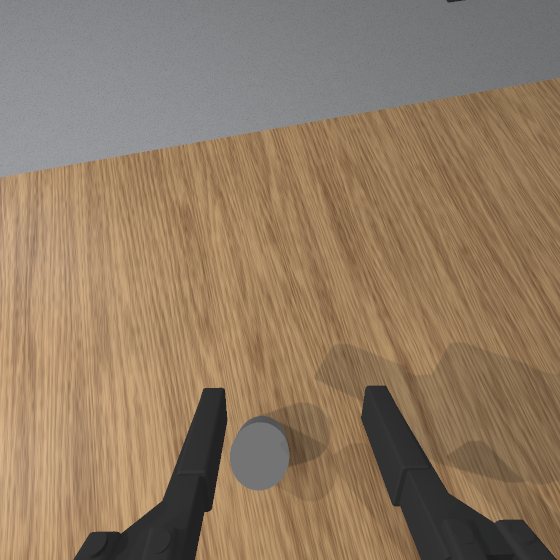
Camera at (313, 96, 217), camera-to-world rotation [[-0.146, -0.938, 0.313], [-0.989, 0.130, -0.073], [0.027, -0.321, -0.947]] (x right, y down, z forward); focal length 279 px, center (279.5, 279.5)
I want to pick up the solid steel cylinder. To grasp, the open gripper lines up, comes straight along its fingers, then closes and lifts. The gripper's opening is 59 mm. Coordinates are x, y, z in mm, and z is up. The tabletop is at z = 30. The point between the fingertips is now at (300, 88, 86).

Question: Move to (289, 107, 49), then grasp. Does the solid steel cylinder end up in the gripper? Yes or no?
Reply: Yes
